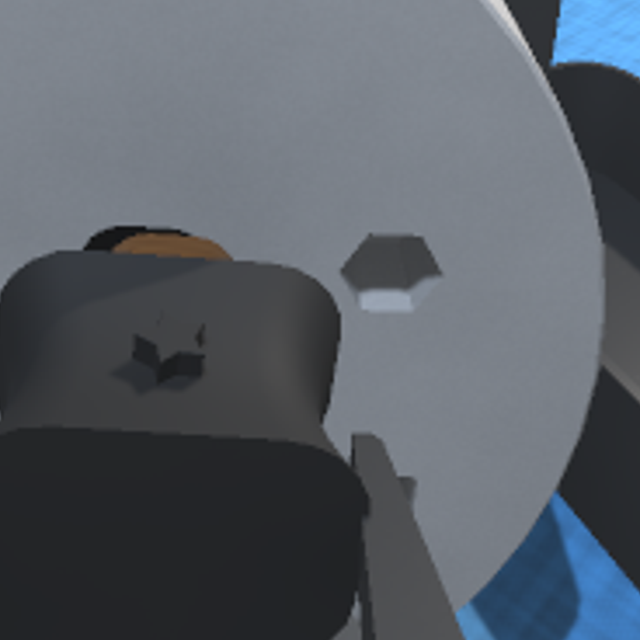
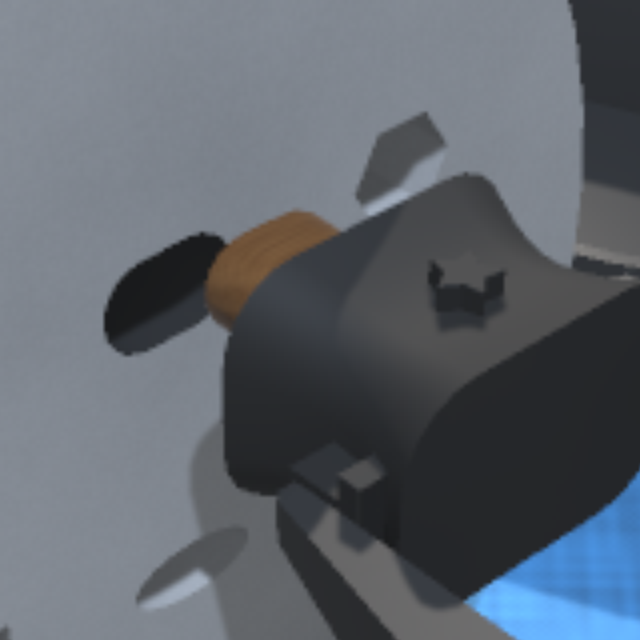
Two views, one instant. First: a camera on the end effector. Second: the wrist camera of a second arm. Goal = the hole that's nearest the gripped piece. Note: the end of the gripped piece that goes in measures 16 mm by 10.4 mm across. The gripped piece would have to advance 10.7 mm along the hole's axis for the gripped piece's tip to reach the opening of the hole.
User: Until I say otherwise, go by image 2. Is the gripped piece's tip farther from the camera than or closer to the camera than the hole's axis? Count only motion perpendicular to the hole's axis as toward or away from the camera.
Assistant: Closer
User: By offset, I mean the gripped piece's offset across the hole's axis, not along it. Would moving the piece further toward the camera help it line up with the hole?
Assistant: No
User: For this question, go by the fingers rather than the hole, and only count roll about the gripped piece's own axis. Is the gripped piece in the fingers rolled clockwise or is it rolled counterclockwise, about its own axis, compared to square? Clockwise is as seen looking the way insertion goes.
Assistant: Clockwise
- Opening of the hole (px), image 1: x=144, y=263
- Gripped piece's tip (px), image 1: x=171, y=269
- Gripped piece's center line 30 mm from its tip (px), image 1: x=159, y=474
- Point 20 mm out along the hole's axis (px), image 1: x=129, y=375
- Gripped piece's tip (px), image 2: x=262, y=266
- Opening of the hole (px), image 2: x=168, y=294
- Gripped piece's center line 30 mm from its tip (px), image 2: x=477, y=407
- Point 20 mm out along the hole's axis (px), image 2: x=296, y=386
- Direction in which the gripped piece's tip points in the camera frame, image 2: [-0.73, -0.53, 0.43]
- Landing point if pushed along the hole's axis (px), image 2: x=193, y=218
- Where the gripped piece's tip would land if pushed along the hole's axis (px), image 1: x=176, y=216
